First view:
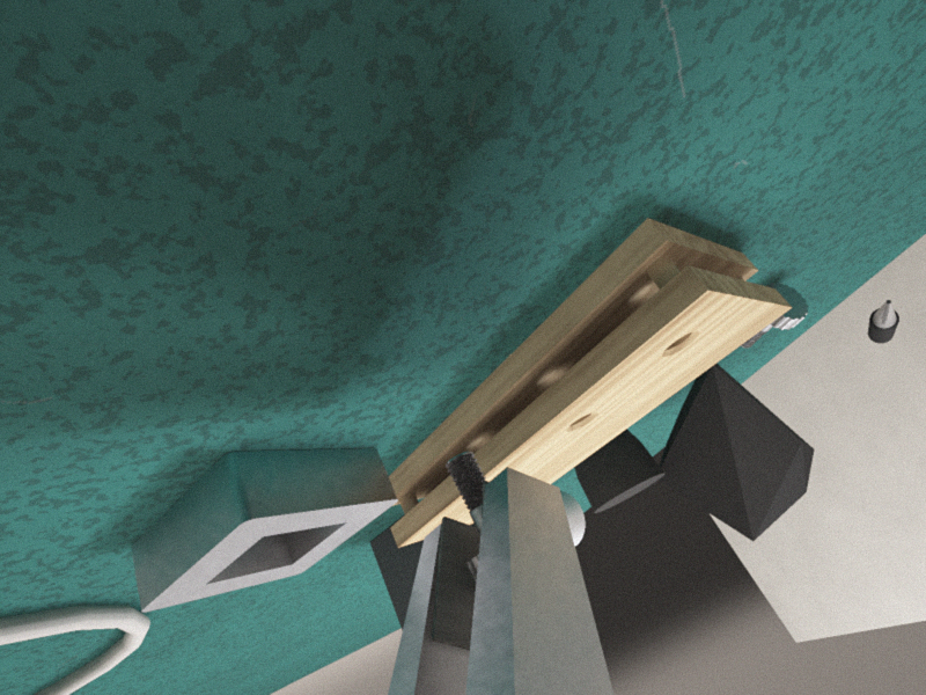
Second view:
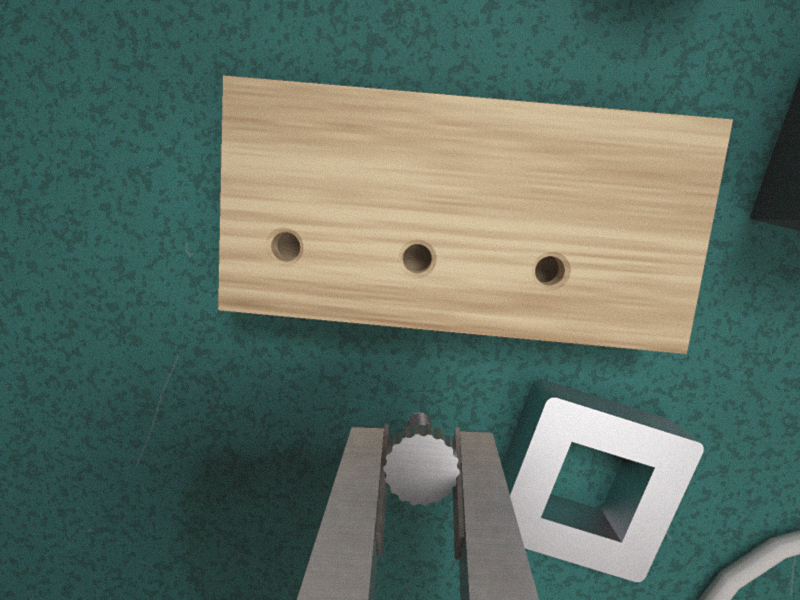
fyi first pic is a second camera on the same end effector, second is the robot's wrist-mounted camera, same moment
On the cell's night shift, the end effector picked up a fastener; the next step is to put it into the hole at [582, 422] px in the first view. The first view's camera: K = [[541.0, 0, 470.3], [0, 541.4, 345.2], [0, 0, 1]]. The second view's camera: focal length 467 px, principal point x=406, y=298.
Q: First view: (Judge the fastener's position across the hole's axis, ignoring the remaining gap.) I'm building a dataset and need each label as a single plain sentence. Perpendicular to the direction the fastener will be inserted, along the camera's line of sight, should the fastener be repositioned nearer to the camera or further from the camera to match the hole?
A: It should be repositioned further from the camera.
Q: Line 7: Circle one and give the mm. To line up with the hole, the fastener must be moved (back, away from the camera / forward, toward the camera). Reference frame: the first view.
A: Back, away from the camera, 28.4 mm
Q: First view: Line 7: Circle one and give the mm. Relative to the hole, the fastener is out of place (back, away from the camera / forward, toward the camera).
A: Forward, toward the camera, 28.4 mm
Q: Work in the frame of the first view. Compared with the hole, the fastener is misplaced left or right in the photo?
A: Left
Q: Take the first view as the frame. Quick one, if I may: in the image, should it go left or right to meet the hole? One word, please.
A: right
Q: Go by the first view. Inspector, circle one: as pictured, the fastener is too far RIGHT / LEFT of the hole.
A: Left
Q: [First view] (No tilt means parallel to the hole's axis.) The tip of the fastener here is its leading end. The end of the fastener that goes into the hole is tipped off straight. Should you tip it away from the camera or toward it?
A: away
